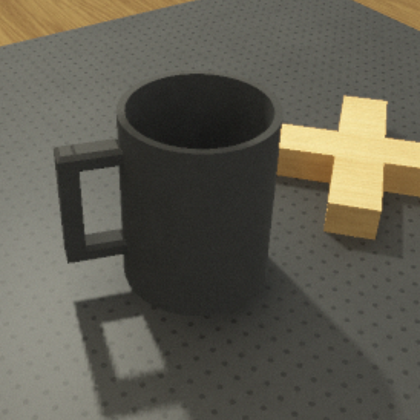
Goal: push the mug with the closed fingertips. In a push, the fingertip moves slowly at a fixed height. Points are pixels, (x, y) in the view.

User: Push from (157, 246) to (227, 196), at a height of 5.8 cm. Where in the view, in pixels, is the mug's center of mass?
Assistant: (183, 204)

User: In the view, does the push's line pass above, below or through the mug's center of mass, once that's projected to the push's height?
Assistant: Below it

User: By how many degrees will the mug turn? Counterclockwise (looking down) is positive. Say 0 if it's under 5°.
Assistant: 23
